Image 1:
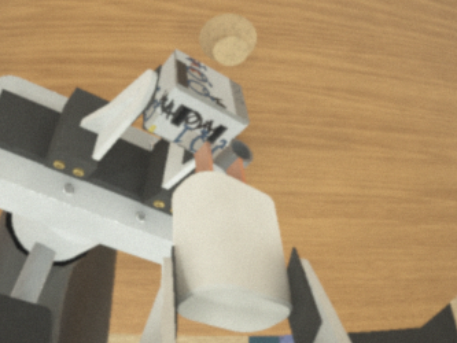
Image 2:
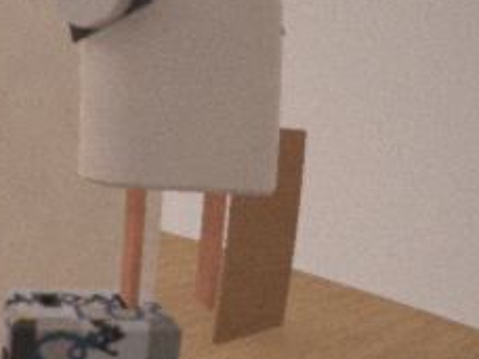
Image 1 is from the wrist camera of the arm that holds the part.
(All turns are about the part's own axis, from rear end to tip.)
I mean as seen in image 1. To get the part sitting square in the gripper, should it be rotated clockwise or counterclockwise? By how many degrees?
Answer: Counterclockwise, 31°
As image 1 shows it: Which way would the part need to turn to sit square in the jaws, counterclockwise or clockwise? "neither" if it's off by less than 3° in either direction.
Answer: Counterclockwise
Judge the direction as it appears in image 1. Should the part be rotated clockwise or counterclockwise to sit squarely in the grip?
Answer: Counterclockwise
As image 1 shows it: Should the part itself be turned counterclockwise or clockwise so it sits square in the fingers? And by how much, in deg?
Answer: Counterclockwise, 31°
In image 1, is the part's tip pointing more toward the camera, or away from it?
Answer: Away
